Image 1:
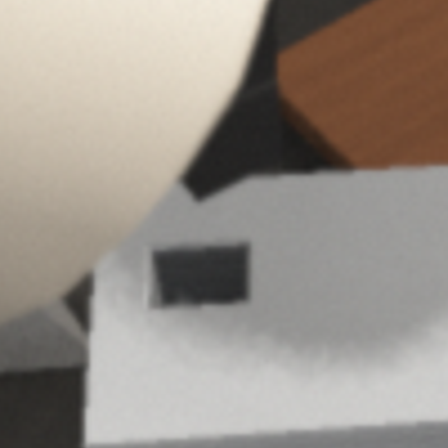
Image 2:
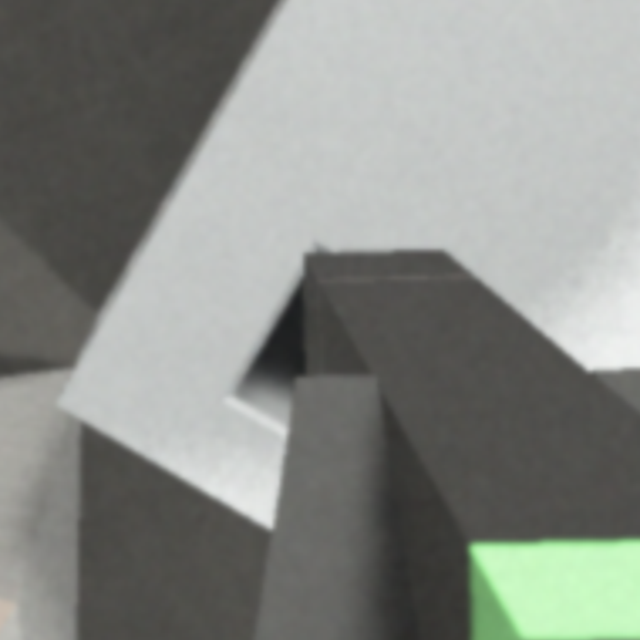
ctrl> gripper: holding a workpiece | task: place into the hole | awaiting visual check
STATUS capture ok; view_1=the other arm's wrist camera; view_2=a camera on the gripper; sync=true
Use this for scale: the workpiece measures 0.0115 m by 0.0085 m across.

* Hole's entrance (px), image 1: [198, 274]
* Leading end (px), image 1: [221, 158]
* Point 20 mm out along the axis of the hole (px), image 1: [177, 172]
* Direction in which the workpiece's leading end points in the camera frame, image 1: [-0.07, 0.62, 0.78]
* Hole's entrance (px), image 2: [330, 356]
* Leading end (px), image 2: [375, 345]
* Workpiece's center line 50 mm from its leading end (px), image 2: [493, 530]
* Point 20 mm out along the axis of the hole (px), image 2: [337, 416]
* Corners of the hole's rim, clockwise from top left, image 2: [317, 250], [430, 315], [343, 462], [231, 397]
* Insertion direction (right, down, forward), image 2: [0.12, -0.09, 0.99]
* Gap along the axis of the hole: 0.0216 m
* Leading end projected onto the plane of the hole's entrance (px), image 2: [362, 290]
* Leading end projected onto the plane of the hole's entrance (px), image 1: [240, 268]
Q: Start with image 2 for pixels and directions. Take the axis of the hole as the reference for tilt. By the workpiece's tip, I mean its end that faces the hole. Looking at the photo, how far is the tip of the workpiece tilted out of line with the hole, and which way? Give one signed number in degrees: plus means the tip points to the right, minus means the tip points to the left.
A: -3°
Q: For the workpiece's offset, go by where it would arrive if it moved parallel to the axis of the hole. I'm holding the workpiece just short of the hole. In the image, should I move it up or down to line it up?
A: down
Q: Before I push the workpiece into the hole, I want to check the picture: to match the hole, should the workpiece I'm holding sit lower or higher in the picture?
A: lower
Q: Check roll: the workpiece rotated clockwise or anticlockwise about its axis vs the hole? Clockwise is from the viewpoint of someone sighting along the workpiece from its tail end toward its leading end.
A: Anticlockwise
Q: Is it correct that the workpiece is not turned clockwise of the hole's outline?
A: Yes
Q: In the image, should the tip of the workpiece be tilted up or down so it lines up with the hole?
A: up
